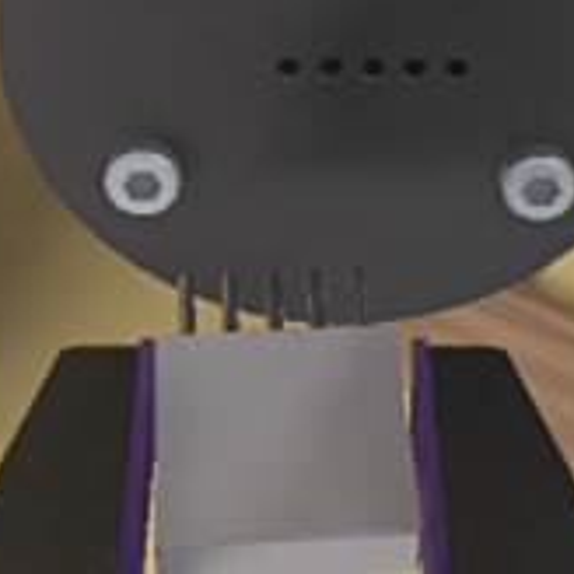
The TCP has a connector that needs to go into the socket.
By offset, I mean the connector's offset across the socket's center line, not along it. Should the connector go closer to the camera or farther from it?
Closer

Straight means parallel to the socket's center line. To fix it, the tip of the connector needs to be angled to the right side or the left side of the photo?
It needs to be angled to the right side.

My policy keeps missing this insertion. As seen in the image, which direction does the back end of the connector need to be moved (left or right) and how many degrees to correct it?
Left, 3.0 degrees

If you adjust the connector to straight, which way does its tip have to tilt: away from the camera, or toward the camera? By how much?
Away from the camera, 8.5 degrees

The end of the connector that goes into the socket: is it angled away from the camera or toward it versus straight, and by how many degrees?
Toward the camera, 8.5°

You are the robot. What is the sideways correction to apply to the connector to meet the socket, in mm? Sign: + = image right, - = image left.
+8.9 mm

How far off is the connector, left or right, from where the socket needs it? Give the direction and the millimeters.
8.9 mm left
